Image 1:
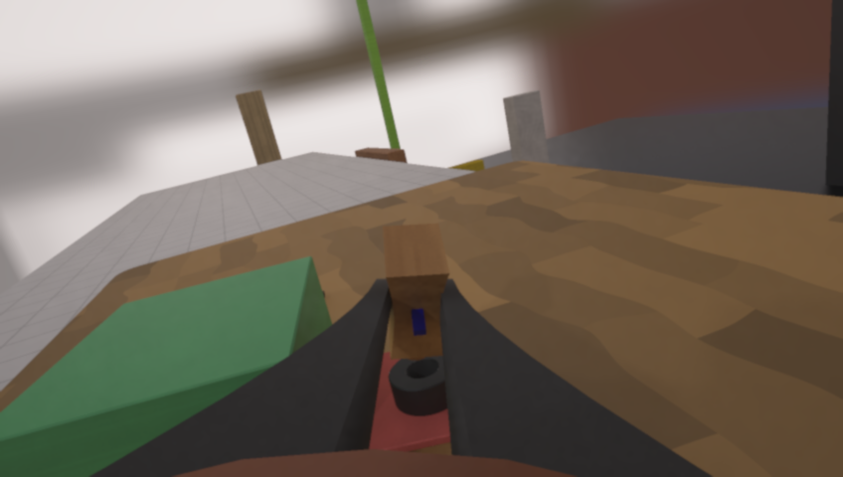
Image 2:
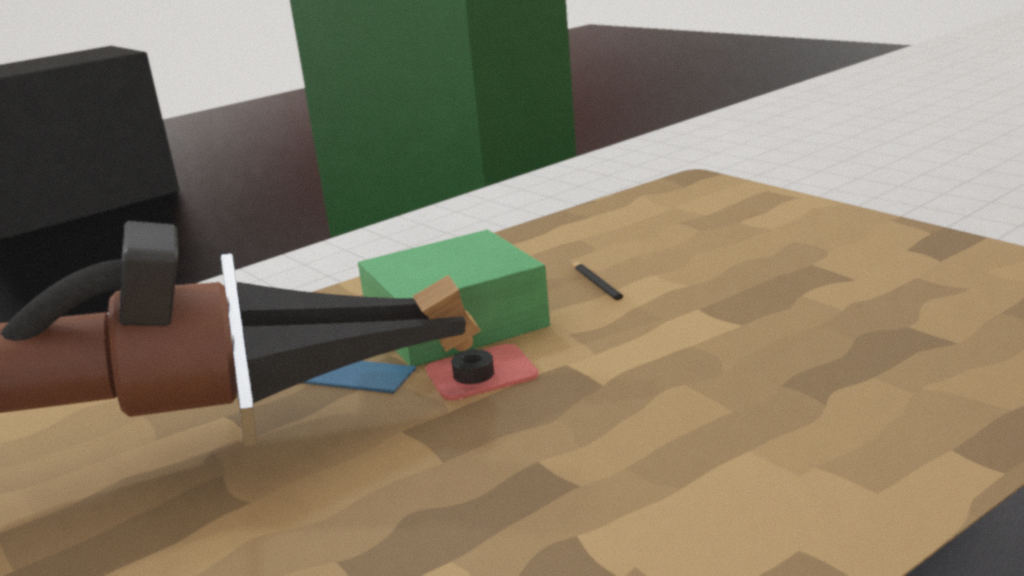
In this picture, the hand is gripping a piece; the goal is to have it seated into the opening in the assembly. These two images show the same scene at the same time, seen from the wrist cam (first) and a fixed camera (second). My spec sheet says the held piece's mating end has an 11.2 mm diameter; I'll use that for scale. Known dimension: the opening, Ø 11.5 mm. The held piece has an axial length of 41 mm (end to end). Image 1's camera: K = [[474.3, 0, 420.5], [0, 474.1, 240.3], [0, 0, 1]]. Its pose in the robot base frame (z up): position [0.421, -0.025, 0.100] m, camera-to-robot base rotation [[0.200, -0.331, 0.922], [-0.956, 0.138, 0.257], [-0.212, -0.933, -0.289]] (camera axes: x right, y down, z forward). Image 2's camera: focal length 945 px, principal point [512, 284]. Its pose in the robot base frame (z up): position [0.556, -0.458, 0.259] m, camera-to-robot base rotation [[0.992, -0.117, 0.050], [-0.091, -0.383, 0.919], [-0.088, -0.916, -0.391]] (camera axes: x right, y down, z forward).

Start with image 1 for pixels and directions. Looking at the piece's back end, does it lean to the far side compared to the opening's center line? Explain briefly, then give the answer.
If it were straight, the piece would be seen about 61° from end-on
It's seen about 40° from end-on
Its back end leans 61 - 40 = 21° to the near side, so its lower end points to the far side
Final answer: no
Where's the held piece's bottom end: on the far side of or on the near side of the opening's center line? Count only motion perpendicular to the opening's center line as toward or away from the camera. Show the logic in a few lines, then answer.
Image 1: lower end at [415, 348], opening at [422, 368]
Image 2: lower end at [464, 344], opening at [471, 358]
Let g be the gap along the axis, d the offset away from image 1's camera, and s the offset to the right in image 1
s ≈ -0.7 mm
In image 1 it looks 6.6 mm out along the axis: 0.85 g + 0.52 d = 6.6
In image 2 it looks -3.2 mm across the axis (right is positive): 0.94 d + 0.33 s = -3.2
Solving: g = 9.7 mm, d = -3.2 mm
Final answer: near side
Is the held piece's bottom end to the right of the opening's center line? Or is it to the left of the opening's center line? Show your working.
Lower end at [415, 348], opening at [422, 368]
Gap along the axis ≈ 9.7 mm
Pushed straight in, it lands at [421, 373]
Its miss has a component of 2.1 px left
Scale that way ≈ 2.99 px/mm
Offset = 2.1 / 2.99 = 0.7 mm
Final answer: left
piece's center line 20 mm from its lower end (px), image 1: [414, 304]
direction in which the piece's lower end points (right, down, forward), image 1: [0.00, 0.80, 0.60]
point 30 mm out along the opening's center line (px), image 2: [466, 310]
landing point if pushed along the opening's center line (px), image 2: [466, 359]
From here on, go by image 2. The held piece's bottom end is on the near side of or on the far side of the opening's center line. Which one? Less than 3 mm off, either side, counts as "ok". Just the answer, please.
ok
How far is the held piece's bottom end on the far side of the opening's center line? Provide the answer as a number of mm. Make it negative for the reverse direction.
-0.3
